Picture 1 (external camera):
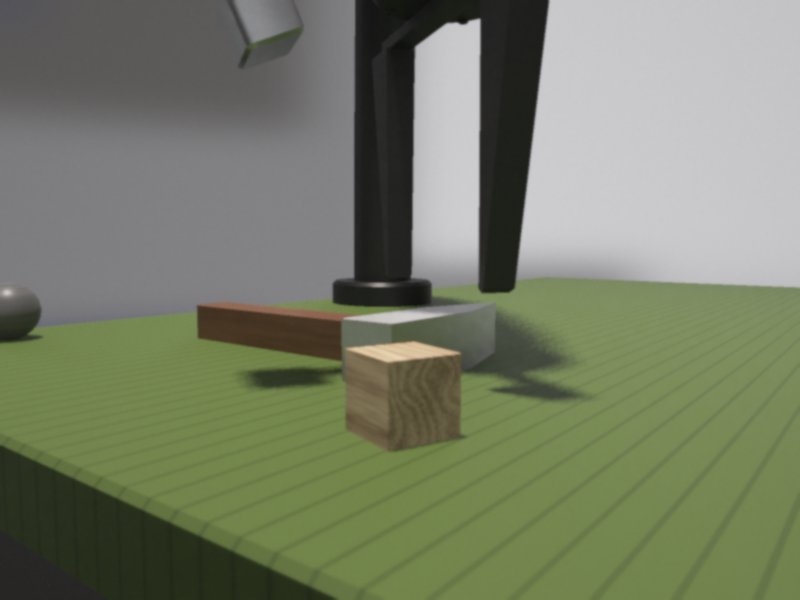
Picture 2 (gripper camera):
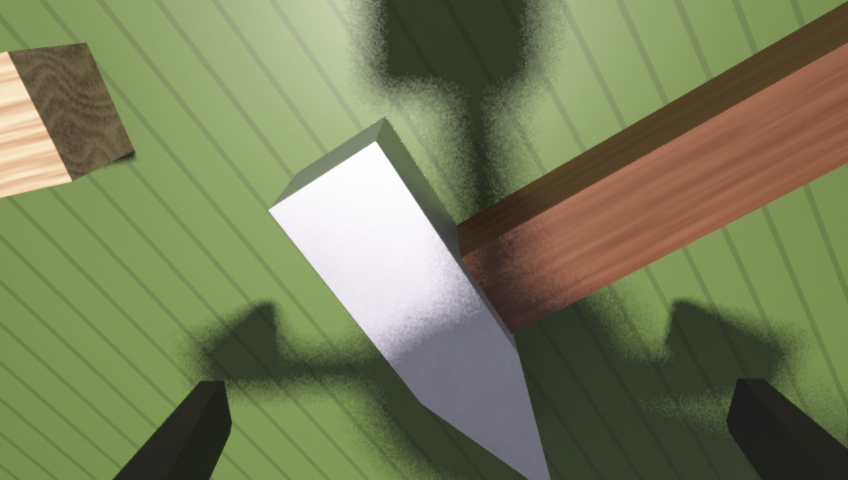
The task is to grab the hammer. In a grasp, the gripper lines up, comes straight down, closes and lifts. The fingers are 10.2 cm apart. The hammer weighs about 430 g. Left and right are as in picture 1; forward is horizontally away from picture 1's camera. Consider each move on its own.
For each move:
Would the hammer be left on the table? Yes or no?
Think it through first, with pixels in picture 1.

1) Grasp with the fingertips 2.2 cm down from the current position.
Open fingertips: (400, 319) and (493, 350)
Their height above the table: 1.5 cm
Way in: clear.
The fingers overlap it by 1.1 cm from their tips.
Width at the pads: 3.4 cm
Once gripped, the pads press on it about 10° from head-on.
Weight: about 430 g
Center of mass: (412, 340), 1.3 cm horizontally from the middle of where it's gripped
The pads can hold that.
Answer: No

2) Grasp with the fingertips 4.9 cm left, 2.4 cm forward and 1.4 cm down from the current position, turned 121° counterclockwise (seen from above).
Open fingertips: (252, 318) and (400, 301)
Their height above the table: 2.3 cm
Way in: clear.
Between the pads: nothing. They close 0.4 cm short of it.
Answer: Yes

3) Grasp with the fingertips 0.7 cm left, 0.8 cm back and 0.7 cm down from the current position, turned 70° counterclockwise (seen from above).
Open fingertips: (307, 301) and (541, 302)
Their height above the table: 2.9 cm
Way in: clear.
Between the pads: nothing. They close 0.4 cm short of it.
Answer: Yes

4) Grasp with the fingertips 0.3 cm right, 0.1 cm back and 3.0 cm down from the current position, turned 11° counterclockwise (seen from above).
Open fingertips: (388, 337) and (523, 371)
Their height above the table: 0.6 cm
Way in: clear.
The fingers overlap it by 1.9 cm from their tips.
Width at the pads: 3.1 cm
Once gripped, the pads press on it about 10° from head-on.
Weight: about 430 g
Center of mass: (412, 340), 1.5 cm horizontally from the middle of where it's gripped
The pads can hold that.
Answer: No

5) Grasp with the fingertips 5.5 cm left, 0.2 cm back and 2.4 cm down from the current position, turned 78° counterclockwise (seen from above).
Open fingertips: (198, 339) and (428, 335)
Their height above the table: 1.2 cm
Way in: a finger hits the hammer at (430, 310).
Answer: Yes
